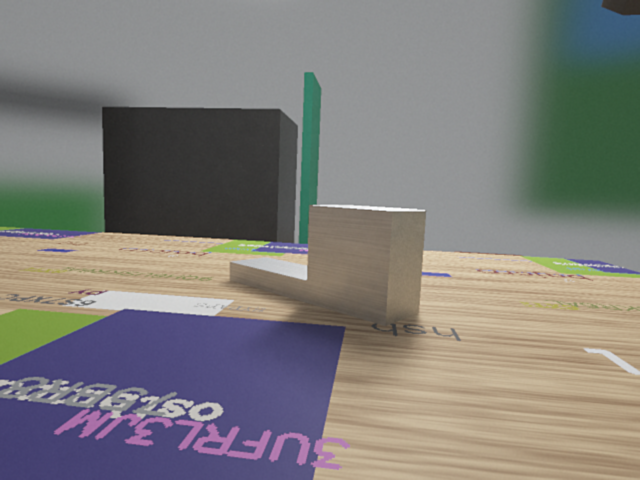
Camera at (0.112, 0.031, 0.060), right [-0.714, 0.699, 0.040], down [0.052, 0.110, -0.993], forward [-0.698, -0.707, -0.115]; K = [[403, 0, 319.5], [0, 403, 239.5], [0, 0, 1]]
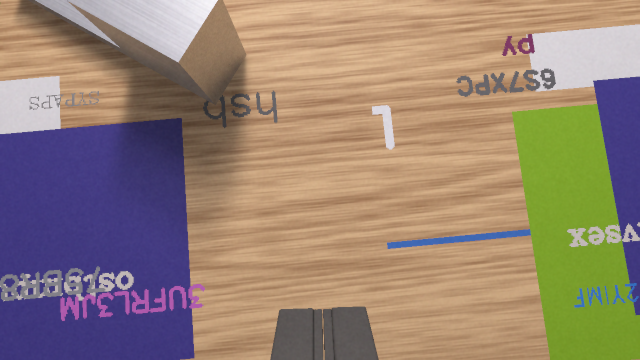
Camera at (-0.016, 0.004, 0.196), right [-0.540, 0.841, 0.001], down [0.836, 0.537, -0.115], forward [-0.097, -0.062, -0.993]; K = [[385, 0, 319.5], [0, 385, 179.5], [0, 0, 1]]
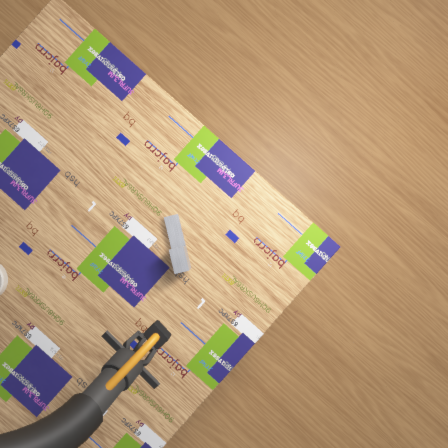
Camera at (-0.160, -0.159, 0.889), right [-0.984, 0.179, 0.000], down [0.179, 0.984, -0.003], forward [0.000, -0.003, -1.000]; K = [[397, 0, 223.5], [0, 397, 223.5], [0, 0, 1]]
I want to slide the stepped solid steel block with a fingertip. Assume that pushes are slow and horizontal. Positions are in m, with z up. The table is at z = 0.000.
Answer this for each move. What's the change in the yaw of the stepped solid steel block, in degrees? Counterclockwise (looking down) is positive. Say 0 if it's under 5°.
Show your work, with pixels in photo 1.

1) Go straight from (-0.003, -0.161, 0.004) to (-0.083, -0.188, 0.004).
Center of mass: (341, 263)
Path: (222, 291) to (297, 268)
Looking along the push, its line passes 0.056 m left of the center of mass.
Pushing on the left turns it clockwise.
Answer: -38
